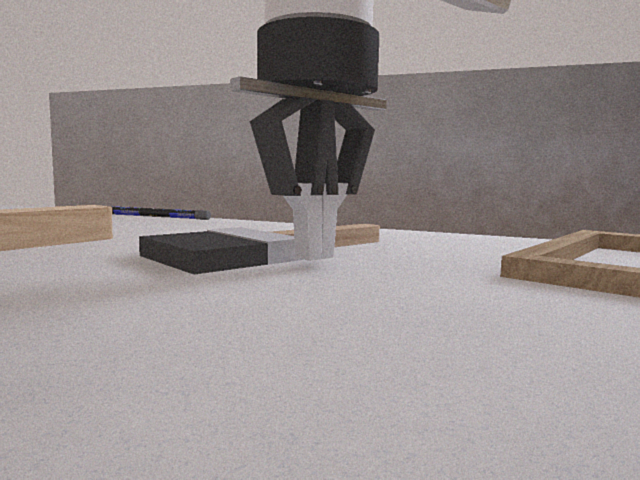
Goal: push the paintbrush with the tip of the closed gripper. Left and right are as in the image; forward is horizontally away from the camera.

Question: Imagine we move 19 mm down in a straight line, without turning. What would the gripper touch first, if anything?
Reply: The table
